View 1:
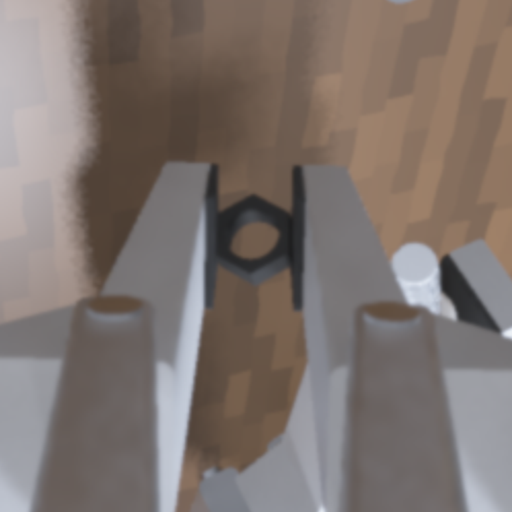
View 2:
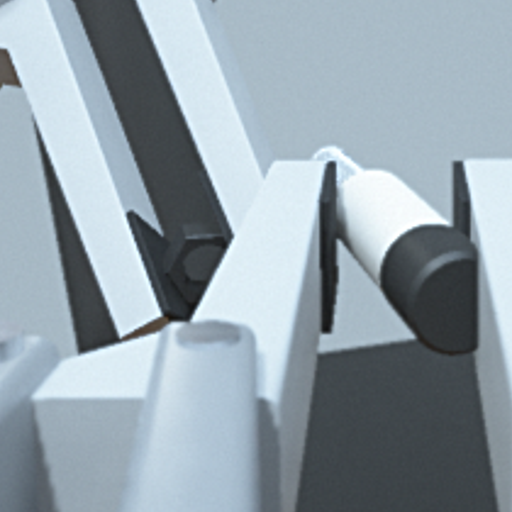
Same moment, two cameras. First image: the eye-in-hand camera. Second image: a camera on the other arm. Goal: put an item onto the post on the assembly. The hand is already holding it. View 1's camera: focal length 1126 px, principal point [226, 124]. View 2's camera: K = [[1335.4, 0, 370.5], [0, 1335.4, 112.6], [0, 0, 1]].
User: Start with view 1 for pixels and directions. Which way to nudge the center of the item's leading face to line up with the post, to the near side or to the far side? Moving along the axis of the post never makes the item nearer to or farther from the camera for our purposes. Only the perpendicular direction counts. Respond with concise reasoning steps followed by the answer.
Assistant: View 1: leading end at [257, 246], post at [414, 263]
View 2: leading end at [208, 270], post at [329, 168]
Let g be the gap along the axis, d the offset away from view 1's camera, and s the offset to the right in view 1
s ≈ -19.2 mm
In view 1 it looks 4.2 mm out along the axis: 0.37 g + 0.91 d + 0.16 s = 4.2
In view 2 it looks 1.4 mm out along the axis: 0.33 g - 0.85 d - 0.41 s = 1.4
Solving: g = 0.5 mm, d = 7.8 mm
Answer: near side
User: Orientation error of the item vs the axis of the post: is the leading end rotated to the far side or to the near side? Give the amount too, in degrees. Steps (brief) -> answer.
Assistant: If it were straight, the item would be seen about 25° from end-on
It's seen about 22° from end-on
Its back end leans 25 - 22 = 3° to the near side, so its leading end points to the far side
Answer: 3 deg to the far side
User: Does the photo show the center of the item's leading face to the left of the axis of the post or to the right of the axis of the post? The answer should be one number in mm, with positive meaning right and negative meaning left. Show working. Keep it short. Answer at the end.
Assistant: Leading end at [257, 246], post at [414, 263]
Gap along the axis ≈ 0.4 mm
Pushed straight on, it lands at [257, 248]
Its miss has a component of 147.0 px left
Scale that way ≈ 7.66 px/mm
Offset = 147.0 / 7.66 = 19.2 mm
Answer: -19.2
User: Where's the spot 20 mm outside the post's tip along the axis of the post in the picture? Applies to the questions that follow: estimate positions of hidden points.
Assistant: [406, 197]
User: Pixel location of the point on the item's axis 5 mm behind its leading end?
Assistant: [251, 233]
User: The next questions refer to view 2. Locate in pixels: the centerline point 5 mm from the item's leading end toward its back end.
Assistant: [203, 256]
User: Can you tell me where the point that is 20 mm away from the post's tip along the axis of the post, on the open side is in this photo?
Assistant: [298, 136]
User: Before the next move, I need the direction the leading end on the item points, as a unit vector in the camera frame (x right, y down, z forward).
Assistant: [0.25, 0.25, -0.94]
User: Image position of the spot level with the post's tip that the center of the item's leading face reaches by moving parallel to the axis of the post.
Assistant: [208, 271]
